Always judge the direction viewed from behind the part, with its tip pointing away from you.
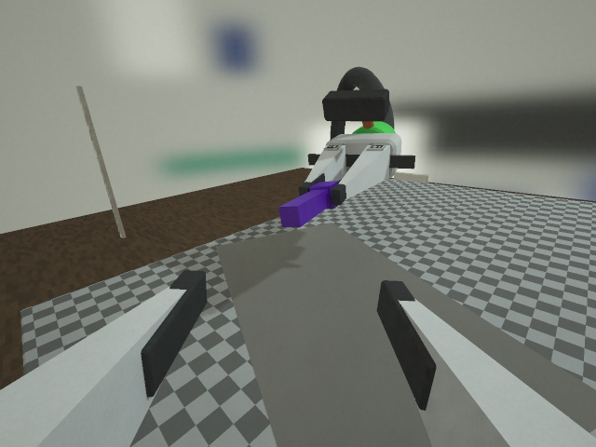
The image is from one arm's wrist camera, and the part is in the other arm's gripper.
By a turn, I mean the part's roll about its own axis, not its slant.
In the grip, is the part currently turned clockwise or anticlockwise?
clockwise
